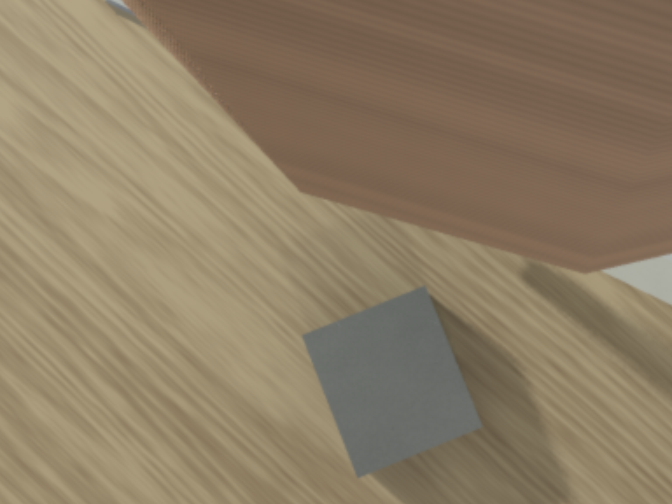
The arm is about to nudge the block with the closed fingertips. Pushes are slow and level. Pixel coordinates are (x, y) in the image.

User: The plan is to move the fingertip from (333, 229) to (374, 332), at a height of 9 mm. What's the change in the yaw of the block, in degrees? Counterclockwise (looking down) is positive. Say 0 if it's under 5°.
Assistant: 0
